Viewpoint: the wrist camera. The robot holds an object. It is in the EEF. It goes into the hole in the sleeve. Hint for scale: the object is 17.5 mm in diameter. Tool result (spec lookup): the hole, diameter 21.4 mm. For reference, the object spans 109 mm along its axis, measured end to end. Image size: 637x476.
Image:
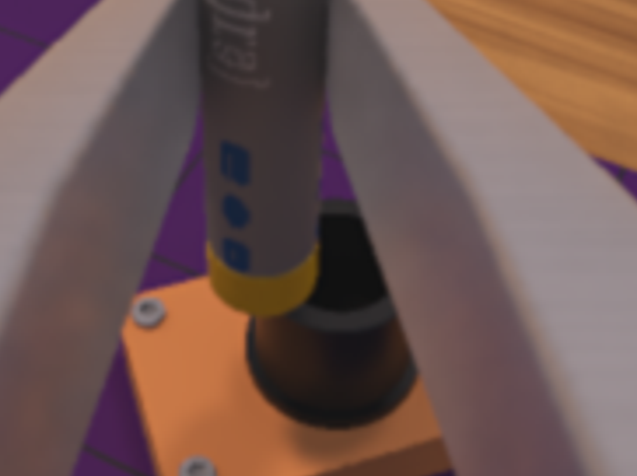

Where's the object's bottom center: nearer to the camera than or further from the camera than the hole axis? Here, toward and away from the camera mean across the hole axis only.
nearer
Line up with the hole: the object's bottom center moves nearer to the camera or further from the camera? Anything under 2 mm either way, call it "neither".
further
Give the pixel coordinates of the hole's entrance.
[338, 260]
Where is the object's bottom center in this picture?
[261, 274]
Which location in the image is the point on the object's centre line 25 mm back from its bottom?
[262, 170]
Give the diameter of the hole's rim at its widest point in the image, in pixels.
124
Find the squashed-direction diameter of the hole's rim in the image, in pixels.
99
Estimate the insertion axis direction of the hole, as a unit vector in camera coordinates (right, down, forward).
[0.00, 0.77, 0.64]
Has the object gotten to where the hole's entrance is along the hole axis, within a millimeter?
no
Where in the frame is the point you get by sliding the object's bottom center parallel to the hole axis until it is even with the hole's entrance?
[262, 308]
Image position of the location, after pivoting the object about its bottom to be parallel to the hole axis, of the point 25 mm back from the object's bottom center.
[261, 170]
